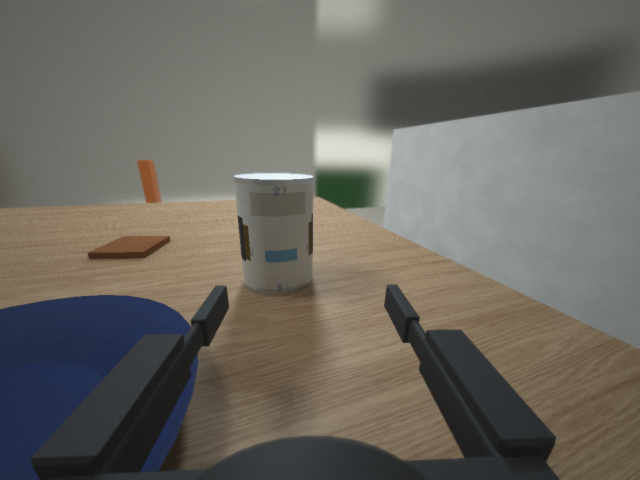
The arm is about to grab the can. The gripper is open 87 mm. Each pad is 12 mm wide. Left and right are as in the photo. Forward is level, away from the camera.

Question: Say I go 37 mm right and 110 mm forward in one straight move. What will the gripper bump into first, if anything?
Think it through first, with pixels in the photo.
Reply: Path of the gripper's tip: [307, 296] to [350, 235]
Height above the table: 55 mm to 55 mm
After 98 mm, a finger hits the can at [293, 234].
Answer: The can
